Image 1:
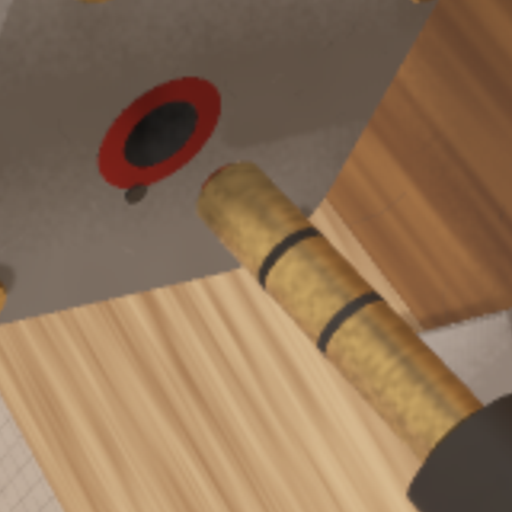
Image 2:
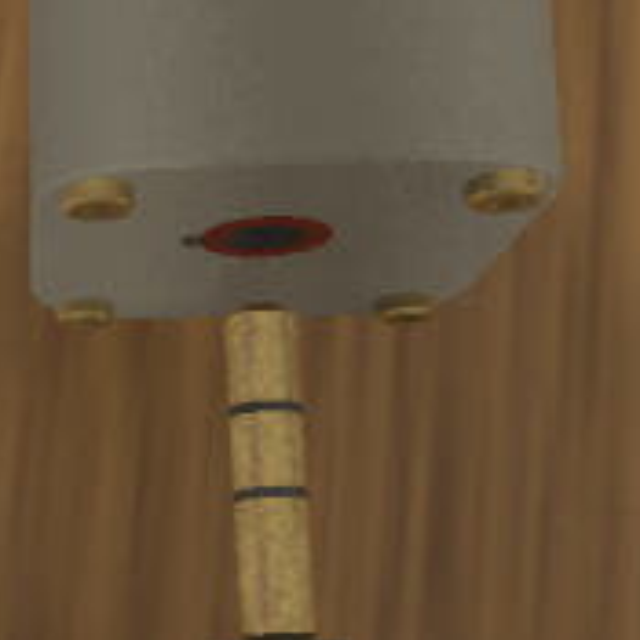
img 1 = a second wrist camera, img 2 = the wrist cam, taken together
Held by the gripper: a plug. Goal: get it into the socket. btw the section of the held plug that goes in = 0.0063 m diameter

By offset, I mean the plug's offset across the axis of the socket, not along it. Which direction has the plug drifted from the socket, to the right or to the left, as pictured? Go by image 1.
It has drifted to the right.
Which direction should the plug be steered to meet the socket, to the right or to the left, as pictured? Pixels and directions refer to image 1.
It should be steered to the left.
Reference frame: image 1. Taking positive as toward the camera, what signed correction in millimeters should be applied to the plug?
+2 mm
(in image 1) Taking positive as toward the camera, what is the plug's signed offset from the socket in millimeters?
-2 mm
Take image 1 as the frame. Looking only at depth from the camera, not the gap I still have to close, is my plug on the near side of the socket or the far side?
It's on the far side.
